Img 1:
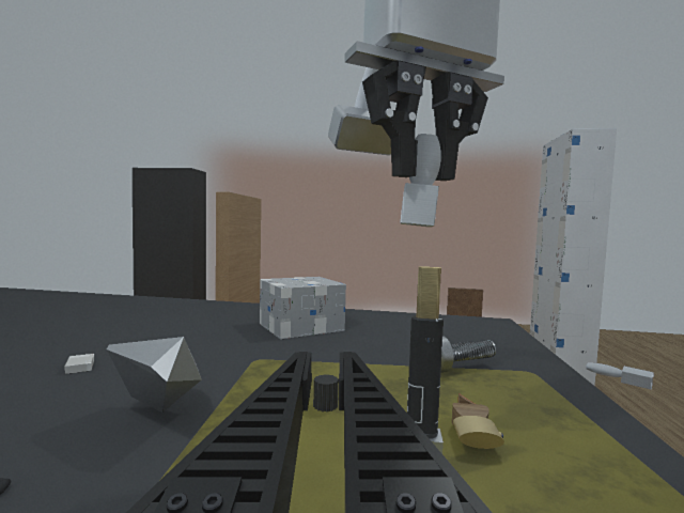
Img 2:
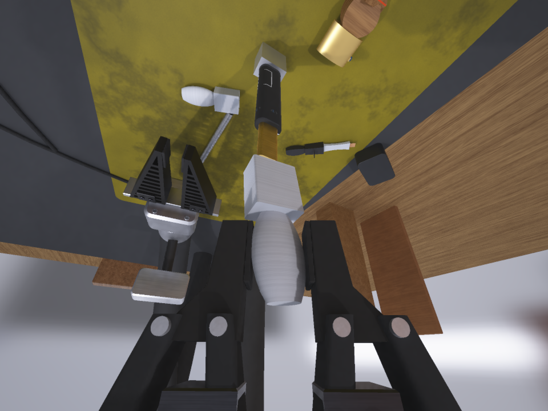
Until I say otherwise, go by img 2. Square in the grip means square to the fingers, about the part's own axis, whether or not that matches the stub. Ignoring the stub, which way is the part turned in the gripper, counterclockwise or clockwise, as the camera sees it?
It's turned clockwise in the gripper.
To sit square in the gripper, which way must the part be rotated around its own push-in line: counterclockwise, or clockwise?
It must be rotated counterclockwise, by 28 degrees.
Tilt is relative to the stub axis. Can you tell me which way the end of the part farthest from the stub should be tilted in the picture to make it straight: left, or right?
Left
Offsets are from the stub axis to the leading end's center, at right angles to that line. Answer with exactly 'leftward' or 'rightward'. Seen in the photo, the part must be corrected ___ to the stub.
leftward
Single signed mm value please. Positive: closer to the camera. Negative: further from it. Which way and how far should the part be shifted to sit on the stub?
-18.9
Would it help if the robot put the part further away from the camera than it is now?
Yes
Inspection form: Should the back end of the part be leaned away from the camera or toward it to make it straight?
The back end should be leaned 2° away from the camera.
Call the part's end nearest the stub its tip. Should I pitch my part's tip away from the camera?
No.
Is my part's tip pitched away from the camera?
Yes.
